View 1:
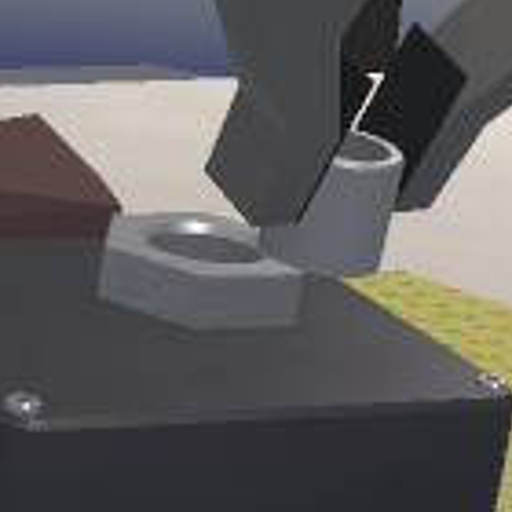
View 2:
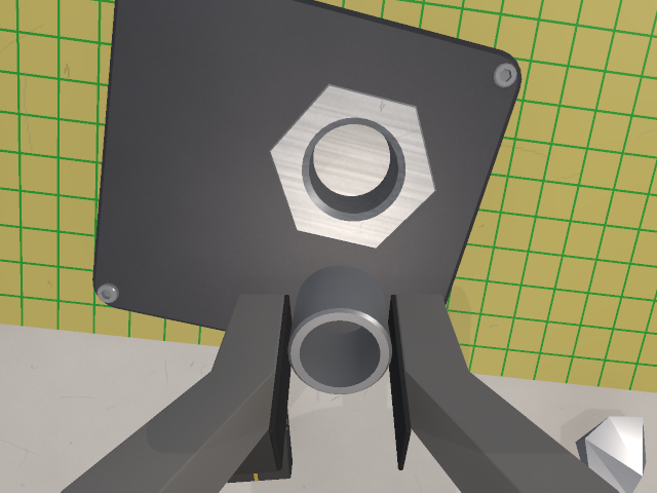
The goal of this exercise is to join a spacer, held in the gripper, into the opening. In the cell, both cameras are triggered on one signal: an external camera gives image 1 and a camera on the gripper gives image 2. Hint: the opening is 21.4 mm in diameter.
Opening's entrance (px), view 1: (205, 241)
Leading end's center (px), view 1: (318, 253)
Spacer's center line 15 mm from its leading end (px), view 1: (337, 170)
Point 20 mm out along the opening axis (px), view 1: (222, 134)
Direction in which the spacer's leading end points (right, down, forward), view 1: [-0.18, 0.91, 0.38]
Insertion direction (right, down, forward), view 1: [-0.13, 0.94, 0.32]
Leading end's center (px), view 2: (340, 304)
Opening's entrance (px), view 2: (353, 171)
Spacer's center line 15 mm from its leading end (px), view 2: (340, 341)
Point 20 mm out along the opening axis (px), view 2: (356, 188)
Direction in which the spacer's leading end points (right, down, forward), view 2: [0.00, -0.39, 0.92]
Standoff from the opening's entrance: 8.0 mm
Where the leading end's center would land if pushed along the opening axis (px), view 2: (340, 291)
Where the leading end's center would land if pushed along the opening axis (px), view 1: (310, 297)
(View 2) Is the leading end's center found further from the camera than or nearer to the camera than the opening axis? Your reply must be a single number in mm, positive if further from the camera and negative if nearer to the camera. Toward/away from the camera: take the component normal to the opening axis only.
30.6
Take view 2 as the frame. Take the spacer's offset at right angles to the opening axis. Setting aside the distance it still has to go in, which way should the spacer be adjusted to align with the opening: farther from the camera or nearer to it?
Nearer
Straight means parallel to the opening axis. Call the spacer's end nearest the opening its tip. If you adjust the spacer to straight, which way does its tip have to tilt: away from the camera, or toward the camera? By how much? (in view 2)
Away from the camera, 4.7 degrees
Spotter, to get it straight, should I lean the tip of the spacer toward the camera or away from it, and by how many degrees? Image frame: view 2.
Away from the camera, 4.7°
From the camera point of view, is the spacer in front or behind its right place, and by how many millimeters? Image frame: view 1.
In front, 23.9 mm
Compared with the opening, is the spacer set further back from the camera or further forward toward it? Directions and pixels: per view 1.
Further forward
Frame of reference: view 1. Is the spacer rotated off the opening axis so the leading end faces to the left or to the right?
Left
